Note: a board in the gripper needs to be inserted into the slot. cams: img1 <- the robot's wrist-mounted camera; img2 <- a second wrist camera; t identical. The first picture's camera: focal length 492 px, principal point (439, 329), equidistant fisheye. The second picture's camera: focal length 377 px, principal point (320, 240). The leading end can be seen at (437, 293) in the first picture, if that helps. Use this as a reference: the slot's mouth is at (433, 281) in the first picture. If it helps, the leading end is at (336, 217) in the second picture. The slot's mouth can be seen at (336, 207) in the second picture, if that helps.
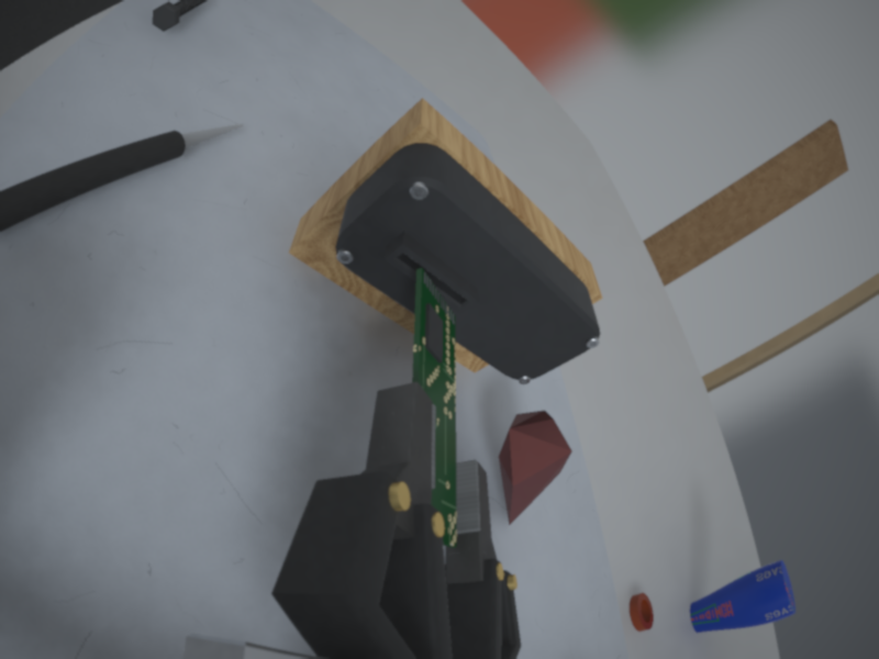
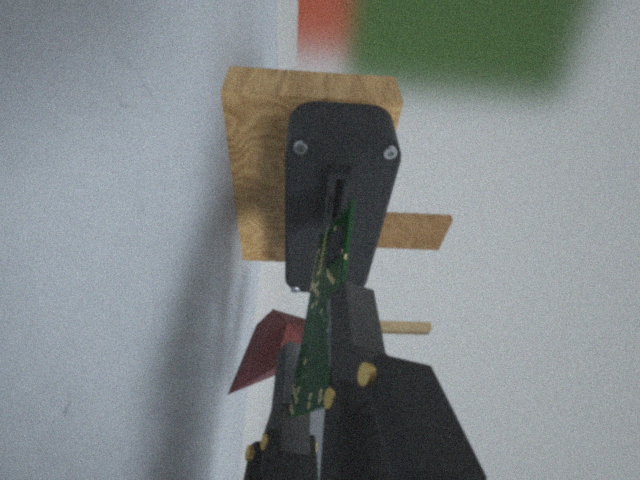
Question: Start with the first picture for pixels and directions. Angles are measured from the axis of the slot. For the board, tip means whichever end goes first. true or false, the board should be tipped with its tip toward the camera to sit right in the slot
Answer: false

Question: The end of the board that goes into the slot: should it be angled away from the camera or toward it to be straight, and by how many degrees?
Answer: Away from the camera, 10.6°

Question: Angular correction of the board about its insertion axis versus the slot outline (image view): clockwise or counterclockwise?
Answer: counterclockwise

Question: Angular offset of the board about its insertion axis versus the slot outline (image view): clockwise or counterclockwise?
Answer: clockwise

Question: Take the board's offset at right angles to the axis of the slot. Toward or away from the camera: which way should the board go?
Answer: Toward the camera

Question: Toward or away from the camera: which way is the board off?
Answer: Away from the camera

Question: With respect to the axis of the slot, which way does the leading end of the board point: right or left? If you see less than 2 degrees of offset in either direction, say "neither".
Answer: neither

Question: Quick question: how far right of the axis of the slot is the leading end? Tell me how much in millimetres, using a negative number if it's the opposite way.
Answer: 1.1

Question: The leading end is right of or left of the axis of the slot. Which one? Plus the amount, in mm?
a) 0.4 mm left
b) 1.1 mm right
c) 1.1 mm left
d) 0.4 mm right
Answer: b
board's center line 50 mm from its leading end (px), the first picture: (435, 461)
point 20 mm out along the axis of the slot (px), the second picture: (338, 246)
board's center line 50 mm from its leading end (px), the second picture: (318, 342)
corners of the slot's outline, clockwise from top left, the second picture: (336, 180), (343, 180), (336, 230), (330, 230)
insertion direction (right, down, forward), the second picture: [-0.01, -0.75, 0.66]
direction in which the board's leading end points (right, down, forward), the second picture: [0.14, -0.81, 0.57]
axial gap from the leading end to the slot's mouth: 4.2 mm
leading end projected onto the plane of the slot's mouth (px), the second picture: (336, 209)
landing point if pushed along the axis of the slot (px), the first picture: (437, 283)

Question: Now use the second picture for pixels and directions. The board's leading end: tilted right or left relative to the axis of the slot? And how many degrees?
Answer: right, 8.9 degrees
